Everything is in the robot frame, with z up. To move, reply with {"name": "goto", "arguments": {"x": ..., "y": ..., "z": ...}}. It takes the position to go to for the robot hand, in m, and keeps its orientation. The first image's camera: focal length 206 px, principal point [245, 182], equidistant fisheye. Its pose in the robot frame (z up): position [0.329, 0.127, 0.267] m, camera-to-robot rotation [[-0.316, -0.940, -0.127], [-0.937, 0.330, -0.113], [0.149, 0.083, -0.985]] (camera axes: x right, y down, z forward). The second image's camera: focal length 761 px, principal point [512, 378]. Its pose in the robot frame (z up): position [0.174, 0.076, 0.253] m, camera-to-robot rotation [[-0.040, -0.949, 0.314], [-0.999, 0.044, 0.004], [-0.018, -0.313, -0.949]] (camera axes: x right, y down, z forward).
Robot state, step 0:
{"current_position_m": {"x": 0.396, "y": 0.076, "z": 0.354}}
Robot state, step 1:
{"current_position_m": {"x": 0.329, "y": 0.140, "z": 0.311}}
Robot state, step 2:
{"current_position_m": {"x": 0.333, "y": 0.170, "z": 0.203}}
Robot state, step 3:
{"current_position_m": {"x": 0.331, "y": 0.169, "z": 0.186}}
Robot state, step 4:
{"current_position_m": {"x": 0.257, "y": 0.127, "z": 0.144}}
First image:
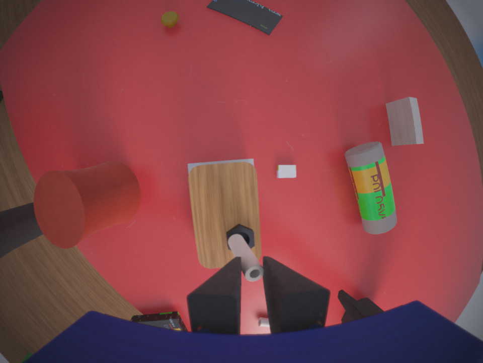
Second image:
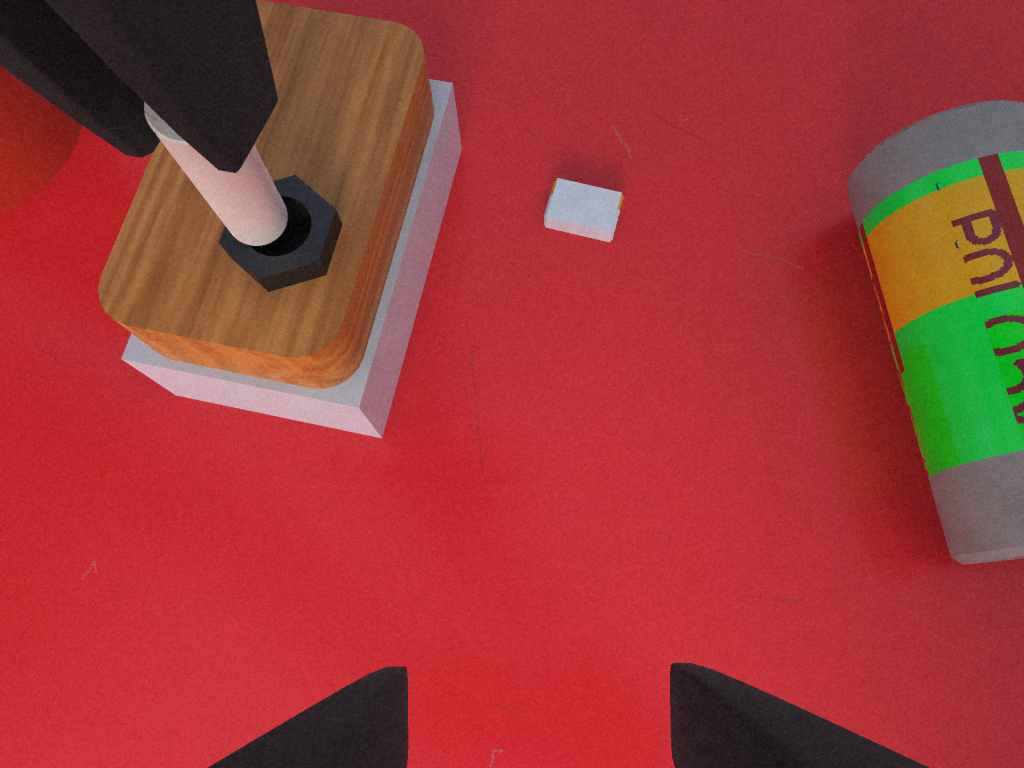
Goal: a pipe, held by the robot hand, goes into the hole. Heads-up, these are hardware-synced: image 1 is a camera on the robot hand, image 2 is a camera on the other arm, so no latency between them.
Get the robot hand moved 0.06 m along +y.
{"name": "goto", "arguments": {"x": 0.257, "y": 0.187, "z": 0.144}}

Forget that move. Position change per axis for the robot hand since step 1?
{"x": -0.072, "y": -0.013, "z": -0.167}
